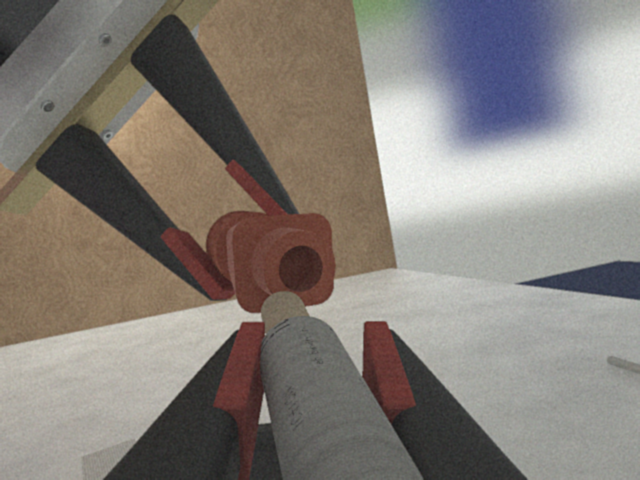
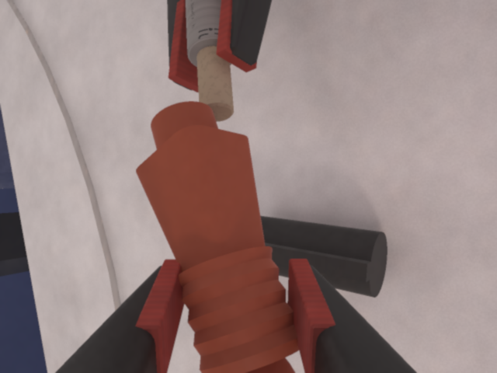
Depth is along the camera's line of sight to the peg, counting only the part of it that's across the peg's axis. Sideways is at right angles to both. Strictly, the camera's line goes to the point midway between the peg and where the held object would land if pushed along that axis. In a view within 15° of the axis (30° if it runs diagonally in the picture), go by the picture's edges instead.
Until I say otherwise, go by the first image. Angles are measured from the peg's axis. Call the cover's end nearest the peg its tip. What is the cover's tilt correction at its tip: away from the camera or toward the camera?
The tip needs 5° away from the camera.
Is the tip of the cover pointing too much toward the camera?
Yes
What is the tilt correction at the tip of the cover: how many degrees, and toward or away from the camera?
5° away from the camera
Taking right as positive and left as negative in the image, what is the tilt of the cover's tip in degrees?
12°
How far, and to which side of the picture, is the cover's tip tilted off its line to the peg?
12° to the right
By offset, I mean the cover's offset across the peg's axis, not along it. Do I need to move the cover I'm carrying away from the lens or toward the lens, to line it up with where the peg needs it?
I need to move it away from the lens.
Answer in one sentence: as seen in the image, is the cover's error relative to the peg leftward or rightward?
Its error is rightward.
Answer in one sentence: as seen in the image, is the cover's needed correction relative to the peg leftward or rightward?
Its needed correction is leftward.
